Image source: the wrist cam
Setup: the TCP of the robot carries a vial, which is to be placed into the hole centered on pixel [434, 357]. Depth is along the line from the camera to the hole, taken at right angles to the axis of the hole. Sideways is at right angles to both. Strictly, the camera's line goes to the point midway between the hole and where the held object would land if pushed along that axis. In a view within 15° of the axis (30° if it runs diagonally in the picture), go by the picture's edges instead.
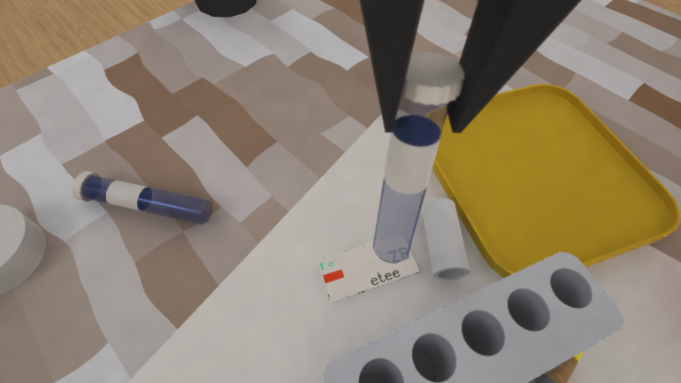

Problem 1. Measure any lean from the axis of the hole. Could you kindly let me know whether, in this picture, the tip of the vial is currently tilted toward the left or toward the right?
The tip is tilted toward the right.
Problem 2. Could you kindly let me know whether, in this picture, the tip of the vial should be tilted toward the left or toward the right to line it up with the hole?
The tip should be tilted toward the left.
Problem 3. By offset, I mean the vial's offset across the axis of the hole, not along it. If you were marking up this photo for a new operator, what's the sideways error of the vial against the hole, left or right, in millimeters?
Left, 44.3 mm
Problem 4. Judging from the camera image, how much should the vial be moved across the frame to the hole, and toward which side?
44.3 mm toward the right
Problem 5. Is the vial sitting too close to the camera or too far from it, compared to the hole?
Too far
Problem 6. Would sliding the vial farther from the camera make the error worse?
Yes
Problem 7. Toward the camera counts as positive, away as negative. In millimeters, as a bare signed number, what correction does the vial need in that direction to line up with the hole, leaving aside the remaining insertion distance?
28.0
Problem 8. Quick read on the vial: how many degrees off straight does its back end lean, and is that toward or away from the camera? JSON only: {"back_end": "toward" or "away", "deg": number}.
{"back_end": "away", "deg": 9}
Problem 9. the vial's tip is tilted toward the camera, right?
yes
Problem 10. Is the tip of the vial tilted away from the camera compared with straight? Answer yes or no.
no
